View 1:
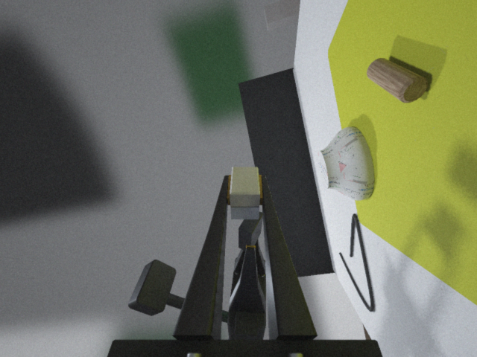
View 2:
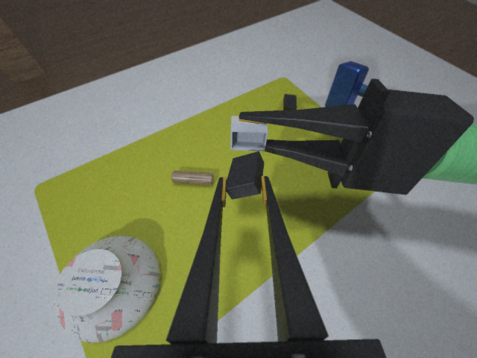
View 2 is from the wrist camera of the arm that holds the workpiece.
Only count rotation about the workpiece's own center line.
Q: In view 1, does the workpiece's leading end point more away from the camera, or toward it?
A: toward
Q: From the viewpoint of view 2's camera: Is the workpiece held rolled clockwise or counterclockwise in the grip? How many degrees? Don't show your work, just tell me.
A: 22.8 degrees counterclockwise
